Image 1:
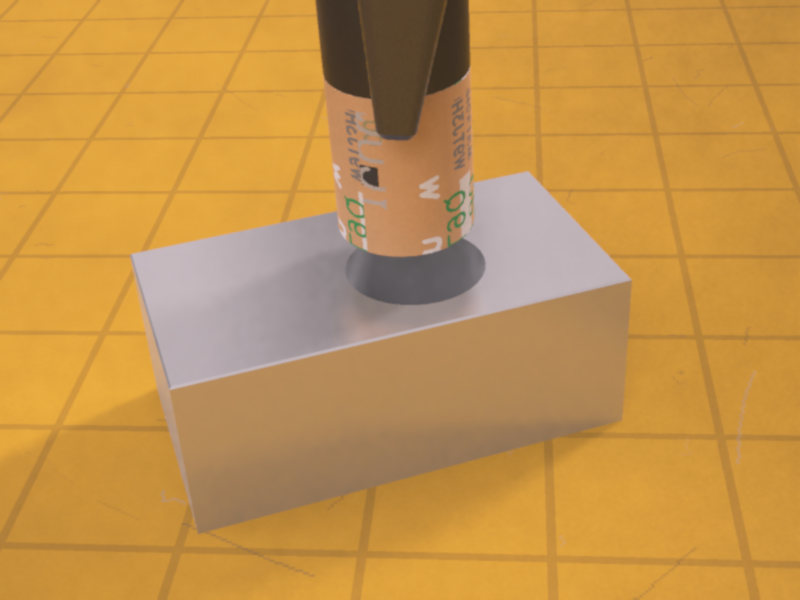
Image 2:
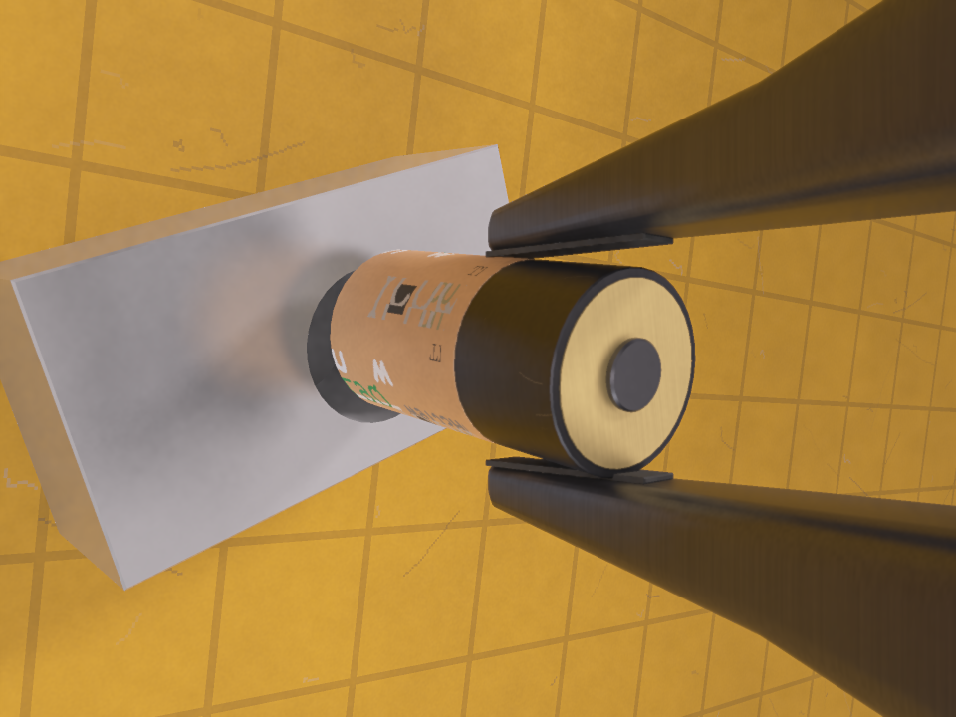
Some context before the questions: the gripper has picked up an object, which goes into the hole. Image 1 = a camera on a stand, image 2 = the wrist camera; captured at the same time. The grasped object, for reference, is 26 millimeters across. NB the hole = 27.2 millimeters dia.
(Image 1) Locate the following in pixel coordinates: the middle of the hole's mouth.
(415, 265)

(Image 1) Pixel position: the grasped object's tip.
(406, 220)

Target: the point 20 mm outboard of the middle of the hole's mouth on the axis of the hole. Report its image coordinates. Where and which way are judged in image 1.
(410, 173)

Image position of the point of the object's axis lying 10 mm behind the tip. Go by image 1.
(403, 175)

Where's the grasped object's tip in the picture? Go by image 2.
(398, 329)

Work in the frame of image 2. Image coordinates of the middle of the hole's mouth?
(377, 344)

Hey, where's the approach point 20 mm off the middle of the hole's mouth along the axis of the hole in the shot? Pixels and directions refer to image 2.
(448, 356)

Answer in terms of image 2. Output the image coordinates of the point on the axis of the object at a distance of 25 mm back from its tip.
(497, 348)

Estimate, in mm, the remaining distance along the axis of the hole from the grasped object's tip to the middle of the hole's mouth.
8 mm

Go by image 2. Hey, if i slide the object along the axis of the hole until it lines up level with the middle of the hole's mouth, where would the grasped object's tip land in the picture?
(371, 325)

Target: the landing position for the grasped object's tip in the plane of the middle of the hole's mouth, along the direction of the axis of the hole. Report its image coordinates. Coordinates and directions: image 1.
(408, 257)

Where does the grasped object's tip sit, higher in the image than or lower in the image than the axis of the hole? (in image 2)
Higher

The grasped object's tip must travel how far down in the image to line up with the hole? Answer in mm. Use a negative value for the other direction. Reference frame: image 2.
3

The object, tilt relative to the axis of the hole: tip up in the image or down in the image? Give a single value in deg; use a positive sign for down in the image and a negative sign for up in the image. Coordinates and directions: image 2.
-1.8

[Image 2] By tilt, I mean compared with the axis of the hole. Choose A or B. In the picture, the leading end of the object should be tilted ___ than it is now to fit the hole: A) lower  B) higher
A

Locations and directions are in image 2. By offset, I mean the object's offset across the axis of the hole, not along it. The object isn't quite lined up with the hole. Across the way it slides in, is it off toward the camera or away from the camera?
toward

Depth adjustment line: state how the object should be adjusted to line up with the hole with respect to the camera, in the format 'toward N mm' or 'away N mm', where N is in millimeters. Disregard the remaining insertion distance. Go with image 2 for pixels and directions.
away 2 mm

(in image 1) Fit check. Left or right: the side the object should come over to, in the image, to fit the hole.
Right

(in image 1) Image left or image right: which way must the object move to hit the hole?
Image right
